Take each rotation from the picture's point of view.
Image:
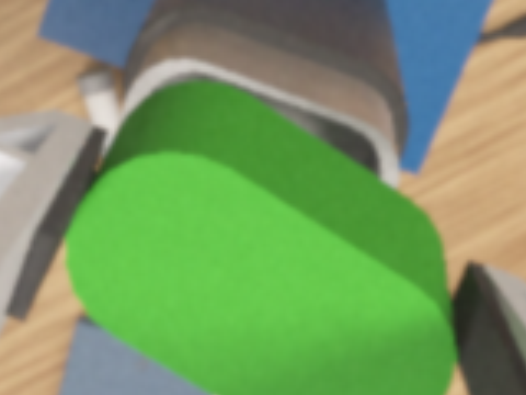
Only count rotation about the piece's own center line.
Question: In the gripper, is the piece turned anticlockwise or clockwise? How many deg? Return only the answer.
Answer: 13 deg clockwise
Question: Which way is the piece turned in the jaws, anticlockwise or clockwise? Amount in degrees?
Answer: 13 deg clockwise
